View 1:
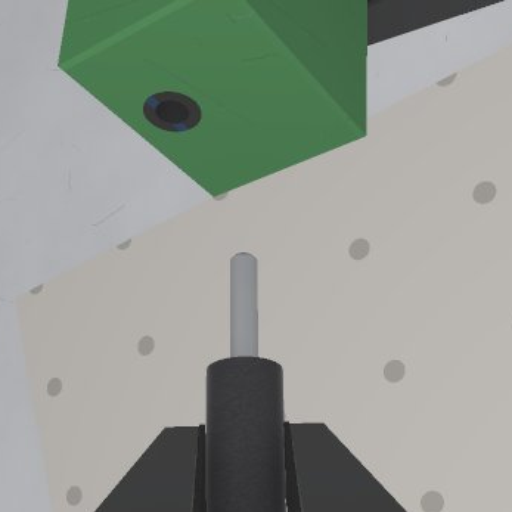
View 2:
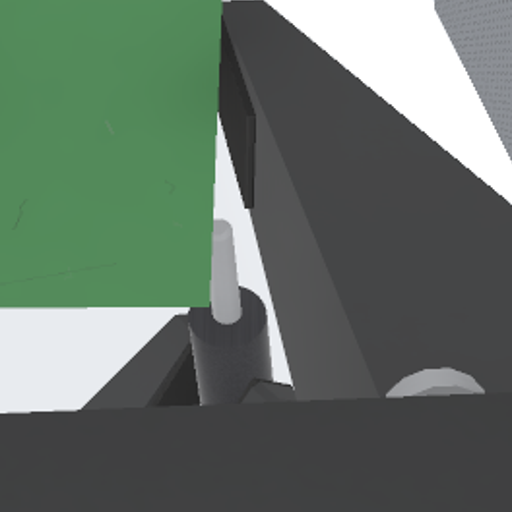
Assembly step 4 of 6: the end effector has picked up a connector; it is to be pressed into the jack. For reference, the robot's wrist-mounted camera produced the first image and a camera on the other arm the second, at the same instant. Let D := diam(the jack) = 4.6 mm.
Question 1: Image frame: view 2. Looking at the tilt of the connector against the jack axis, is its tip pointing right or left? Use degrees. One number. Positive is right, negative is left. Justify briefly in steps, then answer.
Tip at [216, 226]
30 mm back along its center line: [233, 368]
If it were straight, that would be at [210, 369]
The difference has a component of 23.1 px right
At about 6.96 px/mm, that's 23.1 / 6.96 = 3.3 mm
Its back end leans asin(3.3 / 30) = 6° that way, so its tip points left
Final answer: -6
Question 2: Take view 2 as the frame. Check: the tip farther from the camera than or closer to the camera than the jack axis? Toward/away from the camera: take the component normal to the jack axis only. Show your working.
View 2: tip at [216, 226], jack at [50, 190]
View 1: tip at [243, 256], jack at [172, 112]
Let g be the gap along the axis, d the offset away from view 2's camera, and s the offset to the right in view 2
s ≈ 21.2 mm
In view 2 it looks 6.2 mm out along the axis: 0.7 g - 0.71 d + 0.06 s = 6.2
In view 1 it looks 18.9 mm out along the axis: 0.77 g + 0.45 d + 0.46 s = 18.9
Solving: g = 10.1 mm, d = 3.0 mm
Final answer: farther
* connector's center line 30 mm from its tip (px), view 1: [245, 451]
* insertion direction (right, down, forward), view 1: [0.05, -0.92, 0.39]
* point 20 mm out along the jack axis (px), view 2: [57, 295]
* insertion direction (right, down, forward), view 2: [-0.05, -0.80, -0.60]
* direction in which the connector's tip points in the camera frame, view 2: [-0.16, -0.79, -0.60]
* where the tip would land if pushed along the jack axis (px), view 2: [219, 171]
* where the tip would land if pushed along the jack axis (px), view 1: [247, 200]
